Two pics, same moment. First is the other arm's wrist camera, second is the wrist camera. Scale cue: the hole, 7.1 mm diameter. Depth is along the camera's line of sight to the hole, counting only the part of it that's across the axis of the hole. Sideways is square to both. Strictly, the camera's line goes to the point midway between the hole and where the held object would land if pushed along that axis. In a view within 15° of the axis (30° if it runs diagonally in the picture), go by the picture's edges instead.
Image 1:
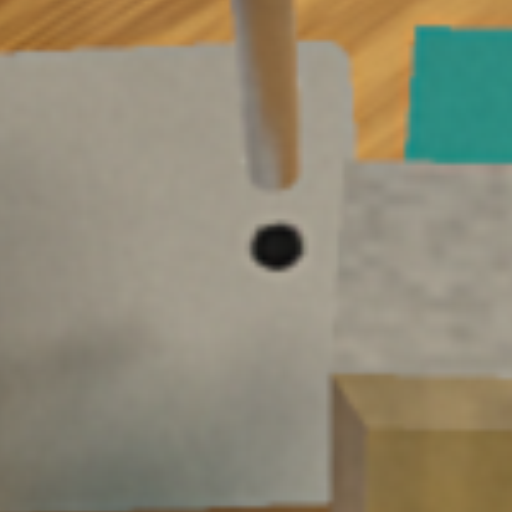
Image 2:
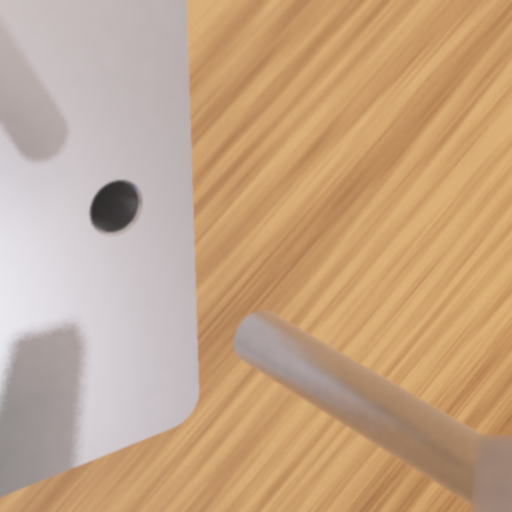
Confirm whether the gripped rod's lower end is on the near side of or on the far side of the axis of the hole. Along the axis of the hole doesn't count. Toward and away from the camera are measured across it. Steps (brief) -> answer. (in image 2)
Image 2: tip at [257, 336], hole at [116, 208]
Image 1: tip at [273, 168], hole at [277, 245]
Let g be the gap along the axis, d the offset away from image 2's camera, and s the offset downward in image 2
s ≈ 3.6 mm
In image 2 it looks 21.4 mm out along the axis: 0.62 g + 0.78 d - 0.01 s = 21.4
In image 1 it looks 9.3 mm out along the axis: 0.47 g - 0.62 d - 0.63 s = 9.3
Solving: g = 29.7 mm, d = 3.9 mm
Answer: Far side
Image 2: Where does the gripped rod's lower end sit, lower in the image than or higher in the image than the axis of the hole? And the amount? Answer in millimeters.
Lower, 3.6 mm
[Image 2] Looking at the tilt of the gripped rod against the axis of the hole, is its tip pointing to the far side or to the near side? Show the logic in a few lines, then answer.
If it were straight, the gripped rod would be seen about 46° from end-on
It's seen about 44° from end-on
Its rear end leans 46 - 44 = 2° to the near side, so its tip points to the far side
Answer: Far side
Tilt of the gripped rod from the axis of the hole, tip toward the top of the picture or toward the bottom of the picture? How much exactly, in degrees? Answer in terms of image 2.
Down, 2 degrees
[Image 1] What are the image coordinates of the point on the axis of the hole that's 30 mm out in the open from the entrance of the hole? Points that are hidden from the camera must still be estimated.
[270, 130]
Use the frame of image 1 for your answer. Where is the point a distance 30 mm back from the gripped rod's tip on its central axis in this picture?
[263, 12]
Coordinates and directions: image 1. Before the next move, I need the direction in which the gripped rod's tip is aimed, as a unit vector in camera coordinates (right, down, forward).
[-0.02, 0.59, 0.81]
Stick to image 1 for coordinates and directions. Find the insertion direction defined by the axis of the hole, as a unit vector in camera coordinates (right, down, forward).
[-0.03, 0.55, 0.84]
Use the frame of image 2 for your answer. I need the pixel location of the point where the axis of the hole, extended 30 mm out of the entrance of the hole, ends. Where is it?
[257, 299]
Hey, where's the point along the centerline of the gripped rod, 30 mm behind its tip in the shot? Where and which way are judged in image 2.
[428, 439]
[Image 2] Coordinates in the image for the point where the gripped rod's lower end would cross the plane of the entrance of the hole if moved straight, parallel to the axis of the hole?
[120, 244]
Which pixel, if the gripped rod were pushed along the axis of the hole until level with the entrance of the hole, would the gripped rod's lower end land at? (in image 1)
[279, 279]
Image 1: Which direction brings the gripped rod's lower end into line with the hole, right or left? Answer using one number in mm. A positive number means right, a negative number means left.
-0.1
